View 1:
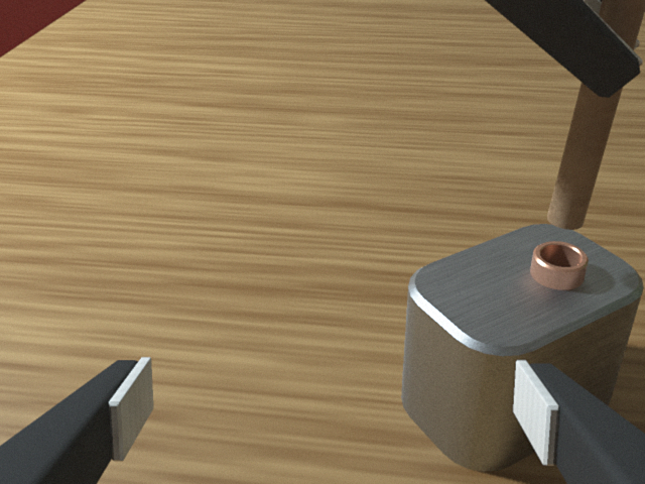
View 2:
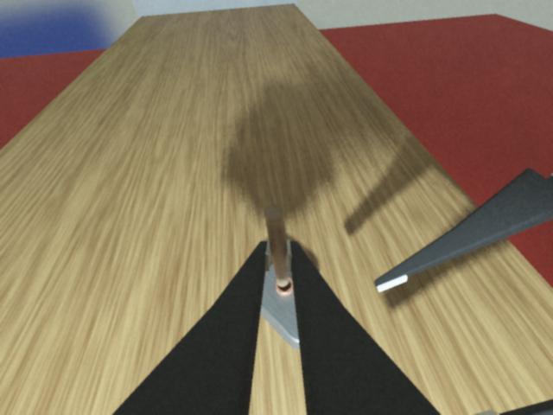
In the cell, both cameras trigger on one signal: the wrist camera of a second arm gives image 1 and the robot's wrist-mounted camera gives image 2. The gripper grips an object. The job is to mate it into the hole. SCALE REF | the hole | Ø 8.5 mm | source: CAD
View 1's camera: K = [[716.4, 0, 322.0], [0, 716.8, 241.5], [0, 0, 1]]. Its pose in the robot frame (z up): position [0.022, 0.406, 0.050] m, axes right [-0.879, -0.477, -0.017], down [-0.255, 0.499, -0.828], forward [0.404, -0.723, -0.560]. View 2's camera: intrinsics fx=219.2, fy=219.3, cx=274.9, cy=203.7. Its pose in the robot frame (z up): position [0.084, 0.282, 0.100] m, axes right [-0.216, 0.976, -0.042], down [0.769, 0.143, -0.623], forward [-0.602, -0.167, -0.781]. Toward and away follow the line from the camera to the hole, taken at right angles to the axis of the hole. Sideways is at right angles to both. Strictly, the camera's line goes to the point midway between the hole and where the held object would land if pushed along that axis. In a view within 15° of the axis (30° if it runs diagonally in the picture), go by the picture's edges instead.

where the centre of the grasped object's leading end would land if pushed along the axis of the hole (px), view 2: (282, 285)

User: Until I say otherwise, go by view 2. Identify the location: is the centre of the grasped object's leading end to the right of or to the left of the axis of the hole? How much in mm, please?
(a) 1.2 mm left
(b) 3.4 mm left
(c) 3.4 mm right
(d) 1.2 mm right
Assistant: a
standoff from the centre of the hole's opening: 8.0 mm
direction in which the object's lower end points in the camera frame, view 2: [0.08, 0.67, 0.74]

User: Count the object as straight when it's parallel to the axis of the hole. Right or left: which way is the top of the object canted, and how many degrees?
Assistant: Left, 2 degrees

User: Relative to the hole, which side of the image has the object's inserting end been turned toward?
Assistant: Right

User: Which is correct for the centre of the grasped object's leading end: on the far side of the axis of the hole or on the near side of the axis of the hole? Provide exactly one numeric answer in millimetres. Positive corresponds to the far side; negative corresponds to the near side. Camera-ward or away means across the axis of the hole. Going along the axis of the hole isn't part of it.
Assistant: -0.5
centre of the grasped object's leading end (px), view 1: (565, 220)
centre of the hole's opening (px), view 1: (560, 255)
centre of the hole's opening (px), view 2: (284, 284)
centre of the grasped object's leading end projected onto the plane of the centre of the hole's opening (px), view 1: (558, 251)
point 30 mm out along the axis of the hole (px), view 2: (283, 264)
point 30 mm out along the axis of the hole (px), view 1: (587, 126)
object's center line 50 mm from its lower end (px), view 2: (276, 233)

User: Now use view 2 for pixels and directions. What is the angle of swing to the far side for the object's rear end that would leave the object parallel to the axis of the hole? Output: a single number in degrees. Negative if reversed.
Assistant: -3

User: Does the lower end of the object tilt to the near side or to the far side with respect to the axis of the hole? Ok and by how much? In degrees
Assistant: near side, 3°
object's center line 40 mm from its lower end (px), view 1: (616, 29)
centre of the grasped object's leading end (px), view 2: (282, 280)
